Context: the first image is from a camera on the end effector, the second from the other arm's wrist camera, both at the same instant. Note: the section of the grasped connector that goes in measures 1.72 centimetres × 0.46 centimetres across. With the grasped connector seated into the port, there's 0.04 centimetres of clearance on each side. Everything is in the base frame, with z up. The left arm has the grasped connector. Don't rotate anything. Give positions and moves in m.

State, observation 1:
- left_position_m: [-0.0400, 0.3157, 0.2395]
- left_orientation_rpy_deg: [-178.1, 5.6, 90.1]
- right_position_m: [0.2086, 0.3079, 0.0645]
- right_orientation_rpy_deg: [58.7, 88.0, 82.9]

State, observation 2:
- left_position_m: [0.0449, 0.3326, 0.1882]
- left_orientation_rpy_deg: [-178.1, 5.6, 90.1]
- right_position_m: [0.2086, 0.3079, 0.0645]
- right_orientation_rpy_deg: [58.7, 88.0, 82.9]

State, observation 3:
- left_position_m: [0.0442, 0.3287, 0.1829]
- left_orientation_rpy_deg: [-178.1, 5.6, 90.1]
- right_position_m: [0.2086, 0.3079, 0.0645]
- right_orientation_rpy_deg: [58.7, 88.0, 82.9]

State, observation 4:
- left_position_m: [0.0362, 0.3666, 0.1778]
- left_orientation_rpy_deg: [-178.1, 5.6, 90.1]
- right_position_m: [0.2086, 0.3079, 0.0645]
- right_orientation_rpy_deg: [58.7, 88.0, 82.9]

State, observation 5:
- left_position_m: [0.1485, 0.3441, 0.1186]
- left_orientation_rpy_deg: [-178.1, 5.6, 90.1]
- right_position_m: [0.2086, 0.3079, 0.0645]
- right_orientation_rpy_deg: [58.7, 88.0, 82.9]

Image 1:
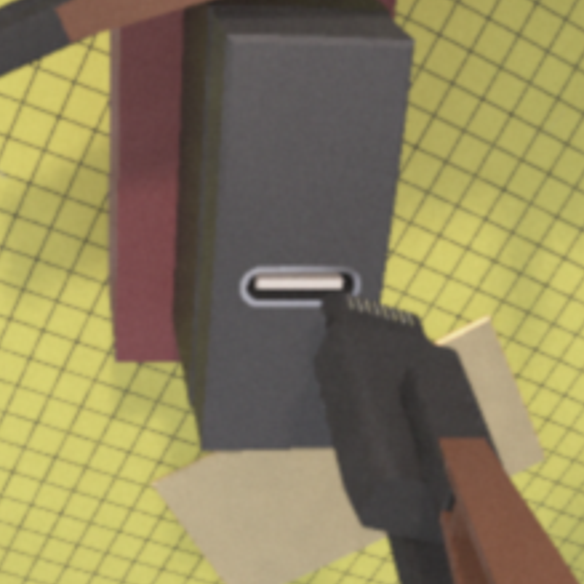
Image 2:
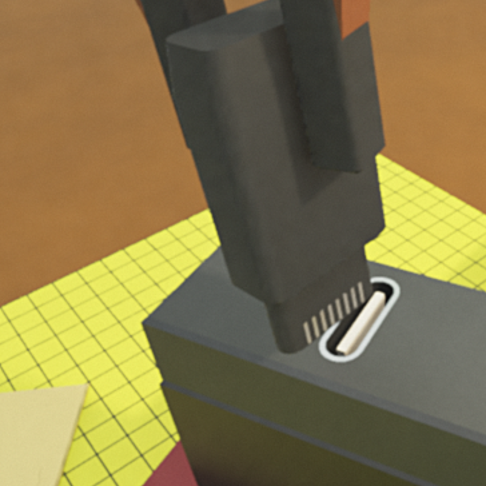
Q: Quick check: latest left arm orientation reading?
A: [-178.1, 5.6, 90.1]
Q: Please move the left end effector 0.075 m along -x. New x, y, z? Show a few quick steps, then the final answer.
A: Now at [0.1485, 0.3441, 0.1186]
Move by [-0.0750, 0.0000, 0.0000]
x: 0.1485 - 0.0750 = 0.0735
y: 0.3441 + 0.0000 = 0.3441
z: 0.1186 + 0.0000 = 0.1186
So: [0.0735, 0.3441, 0.1186]
